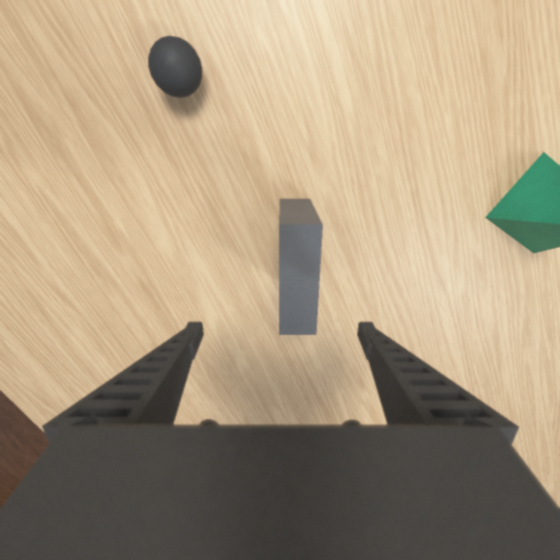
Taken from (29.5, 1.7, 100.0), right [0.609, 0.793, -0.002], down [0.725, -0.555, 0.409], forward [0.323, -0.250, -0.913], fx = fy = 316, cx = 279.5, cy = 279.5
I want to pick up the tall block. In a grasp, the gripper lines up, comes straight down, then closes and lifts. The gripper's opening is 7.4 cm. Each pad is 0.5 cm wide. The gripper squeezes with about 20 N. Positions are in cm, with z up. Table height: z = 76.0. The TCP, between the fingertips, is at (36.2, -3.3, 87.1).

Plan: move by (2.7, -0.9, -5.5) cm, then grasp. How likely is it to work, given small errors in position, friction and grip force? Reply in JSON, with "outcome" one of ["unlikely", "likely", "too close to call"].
{"outcome": "too close to call"}

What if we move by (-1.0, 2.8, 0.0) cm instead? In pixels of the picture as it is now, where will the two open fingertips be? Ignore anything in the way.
(234, 281) and (399, 282)

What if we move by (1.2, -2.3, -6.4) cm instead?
(211, 307) and (317, 307)
